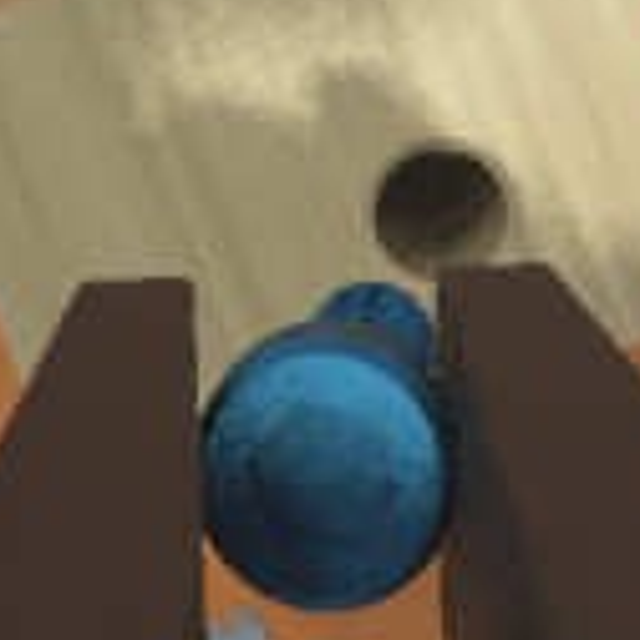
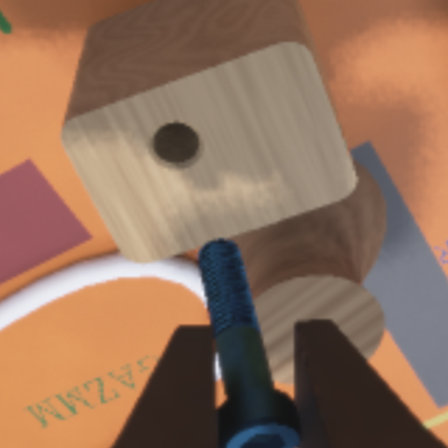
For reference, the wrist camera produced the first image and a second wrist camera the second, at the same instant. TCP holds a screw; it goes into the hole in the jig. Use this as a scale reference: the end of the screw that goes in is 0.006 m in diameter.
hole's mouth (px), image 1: (442, 217)
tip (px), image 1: (372, 345)
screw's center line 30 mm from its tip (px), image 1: (326, 466)
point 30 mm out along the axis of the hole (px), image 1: (506, 347)
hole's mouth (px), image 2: (175, 145)
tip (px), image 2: (218, 253)
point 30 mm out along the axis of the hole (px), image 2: (173, 259)
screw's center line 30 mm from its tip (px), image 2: (259, 434)
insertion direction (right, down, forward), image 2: [-0.03, -0.44, 0.90]
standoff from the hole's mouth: 29 mm
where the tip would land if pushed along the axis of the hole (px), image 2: (213, 144)
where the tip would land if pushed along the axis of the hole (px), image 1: (335, 221)
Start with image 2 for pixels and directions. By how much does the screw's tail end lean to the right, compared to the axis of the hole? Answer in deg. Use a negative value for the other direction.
7.1
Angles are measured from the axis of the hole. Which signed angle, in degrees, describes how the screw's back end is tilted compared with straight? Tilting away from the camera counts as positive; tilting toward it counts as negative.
+5.7°
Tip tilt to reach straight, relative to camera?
5.7° away from the camera.
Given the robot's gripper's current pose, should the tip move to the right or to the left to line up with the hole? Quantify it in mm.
left, 6 mm
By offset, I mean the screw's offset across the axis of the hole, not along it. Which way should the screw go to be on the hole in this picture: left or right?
left
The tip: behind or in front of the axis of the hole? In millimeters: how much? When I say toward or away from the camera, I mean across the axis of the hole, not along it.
0 mm
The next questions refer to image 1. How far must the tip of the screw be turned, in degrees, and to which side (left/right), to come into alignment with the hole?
7.1 degrees, left
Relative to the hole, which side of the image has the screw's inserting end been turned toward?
Right
